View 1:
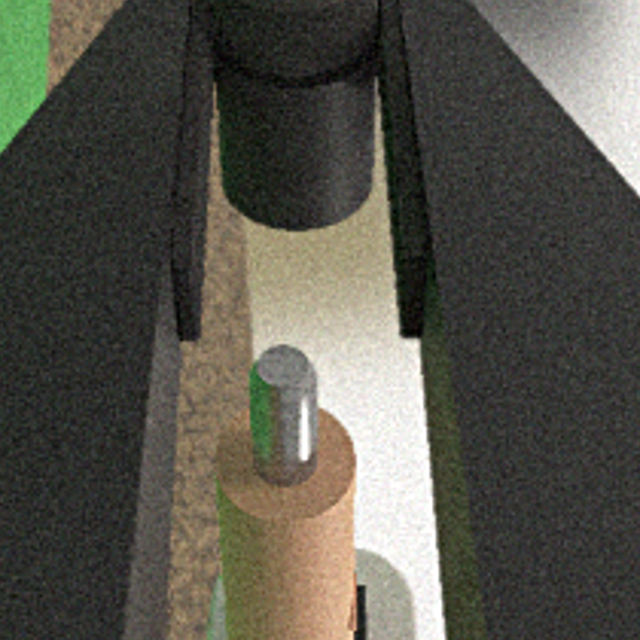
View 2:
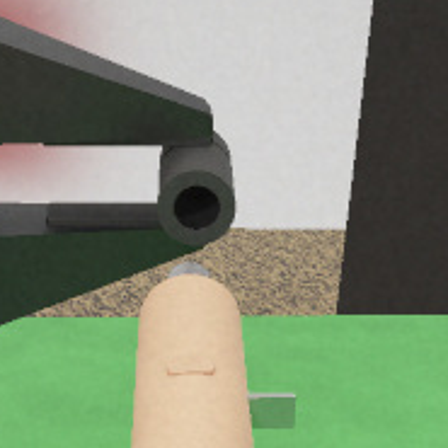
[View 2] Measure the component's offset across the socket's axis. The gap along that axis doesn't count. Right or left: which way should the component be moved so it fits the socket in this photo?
right

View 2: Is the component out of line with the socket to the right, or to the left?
left

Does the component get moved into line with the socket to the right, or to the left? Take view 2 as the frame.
right

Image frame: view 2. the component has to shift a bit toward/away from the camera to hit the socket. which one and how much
toward, 1.6 mm
